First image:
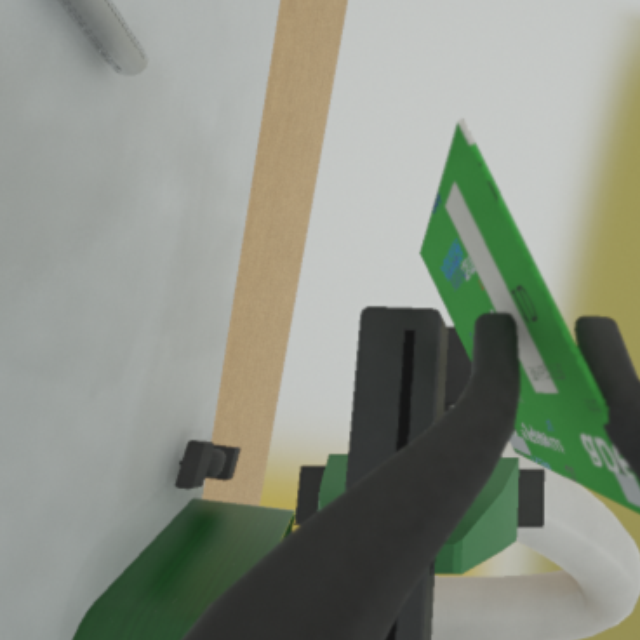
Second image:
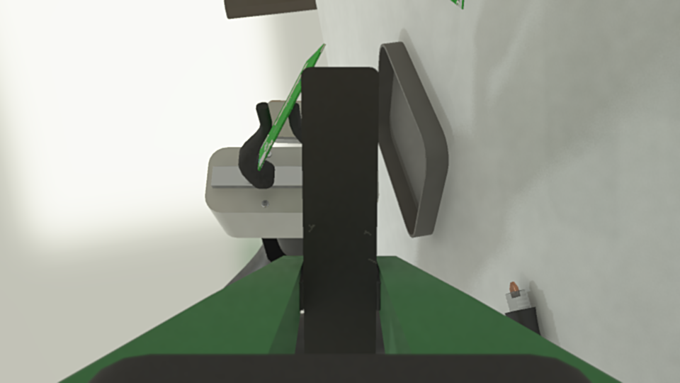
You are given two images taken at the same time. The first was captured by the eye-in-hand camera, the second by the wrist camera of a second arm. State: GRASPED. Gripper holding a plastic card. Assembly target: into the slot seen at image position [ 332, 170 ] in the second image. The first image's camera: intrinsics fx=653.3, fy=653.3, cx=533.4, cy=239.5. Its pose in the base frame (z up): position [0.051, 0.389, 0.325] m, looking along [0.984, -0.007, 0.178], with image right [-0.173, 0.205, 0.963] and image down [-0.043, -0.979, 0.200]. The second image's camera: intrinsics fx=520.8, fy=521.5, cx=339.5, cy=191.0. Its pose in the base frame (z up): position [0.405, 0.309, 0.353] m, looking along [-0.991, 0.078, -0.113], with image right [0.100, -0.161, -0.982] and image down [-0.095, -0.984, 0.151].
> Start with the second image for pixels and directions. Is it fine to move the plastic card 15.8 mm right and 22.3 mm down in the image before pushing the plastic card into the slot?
Not yet. Swing the plastic card's tail end 8° right, pivoting on its tip. Roll it 29° clockwise, as seen from its tail end. Then make that move, and guide it straight in.

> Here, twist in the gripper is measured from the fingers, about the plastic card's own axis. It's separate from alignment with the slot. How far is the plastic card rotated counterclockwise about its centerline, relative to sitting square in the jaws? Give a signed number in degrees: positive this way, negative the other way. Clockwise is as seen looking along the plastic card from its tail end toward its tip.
29
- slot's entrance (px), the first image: (402,439)
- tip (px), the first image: (467,350)
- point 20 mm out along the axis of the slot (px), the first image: (392,446)
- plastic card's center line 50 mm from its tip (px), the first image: (504,335)
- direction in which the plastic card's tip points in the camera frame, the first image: [-0.22, 0.21, 0.95]
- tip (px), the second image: (291,107)
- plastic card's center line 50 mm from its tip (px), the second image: (286,106)
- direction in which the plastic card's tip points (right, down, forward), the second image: [0.14, 0.16, -0.98]

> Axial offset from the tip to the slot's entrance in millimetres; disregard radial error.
Hard to tell from this far: about 0 to 20 mm. A closer look would help.
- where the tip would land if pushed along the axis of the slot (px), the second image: (288,108)
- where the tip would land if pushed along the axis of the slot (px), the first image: (468,353)
